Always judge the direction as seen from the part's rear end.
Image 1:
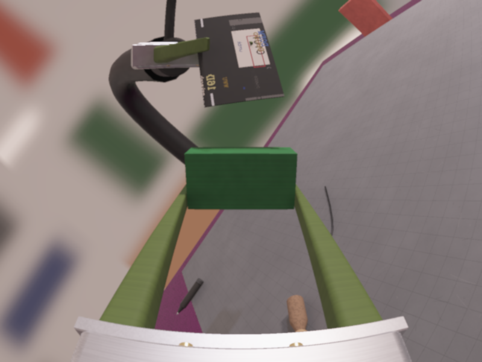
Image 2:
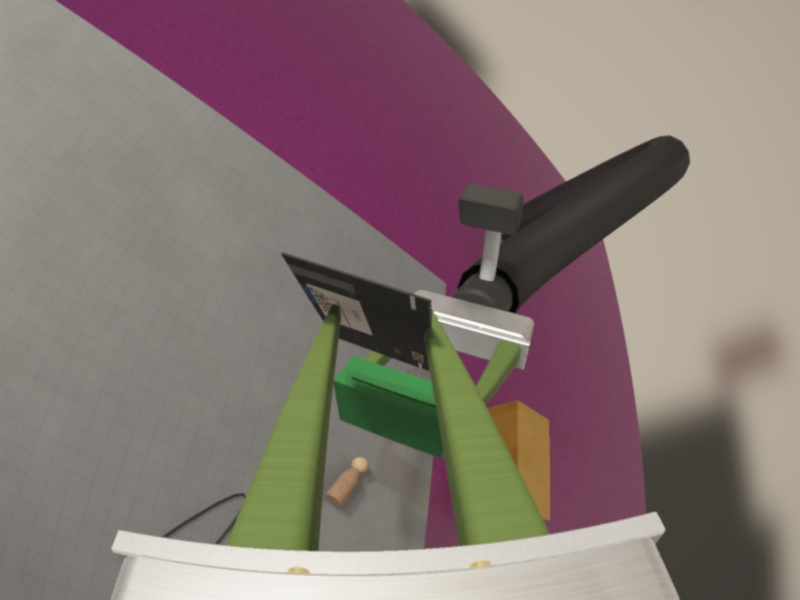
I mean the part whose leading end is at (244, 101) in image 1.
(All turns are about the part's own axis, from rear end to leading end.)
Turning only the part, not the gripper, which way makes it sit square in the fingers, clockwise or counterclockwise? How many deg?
24° counterclockwise
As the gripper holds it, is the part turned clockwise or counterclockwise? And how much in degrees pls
24° clockwise
